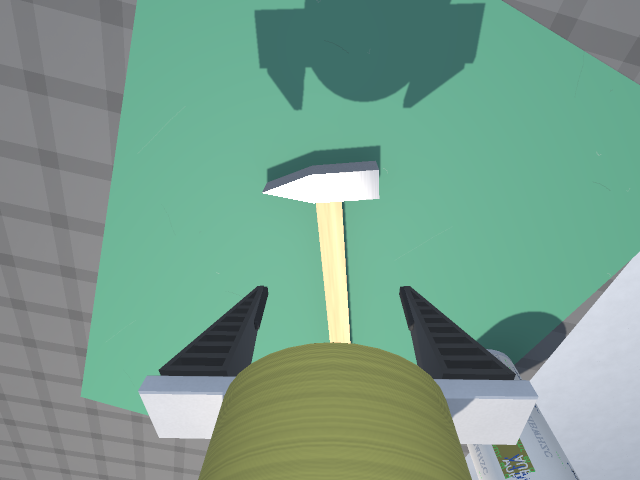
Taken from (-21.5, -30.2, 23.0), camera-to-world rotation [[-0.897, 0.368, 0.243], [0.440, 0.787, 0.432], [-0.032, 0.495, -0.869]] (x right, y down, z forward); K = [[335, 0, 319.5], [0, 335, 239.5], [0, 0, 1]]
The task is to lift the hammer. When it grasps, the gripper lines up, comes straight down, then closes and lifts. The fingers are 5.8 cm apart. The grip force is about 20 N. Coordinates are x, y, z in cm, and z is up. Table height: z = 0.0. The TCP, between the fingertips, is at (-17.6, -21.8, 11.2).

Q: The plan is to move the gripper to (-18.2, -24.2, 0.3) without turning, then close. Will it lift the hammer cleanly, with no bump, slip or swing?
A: No

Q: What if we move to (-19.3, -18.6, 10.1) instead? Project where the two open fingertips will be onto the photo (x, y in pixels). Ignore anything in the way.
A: (333, 309) and (450, 310)

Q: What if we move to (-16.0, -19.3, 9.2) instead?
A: (271, 309) and (379, 310)

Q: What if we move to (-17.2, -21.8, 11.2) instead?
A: (261, 292) and (391, 292)

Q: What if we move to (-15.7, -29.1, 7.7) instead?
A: (164, 139) and (291, 137)

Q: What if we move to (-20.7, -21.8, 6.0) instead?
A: (332, 213) and (438, 212)

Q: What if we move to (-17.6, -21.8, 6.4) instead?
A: (282, 237) and (384, 237)

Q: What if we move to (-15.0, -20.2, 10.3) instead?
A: (242, 319) and (357, 320)
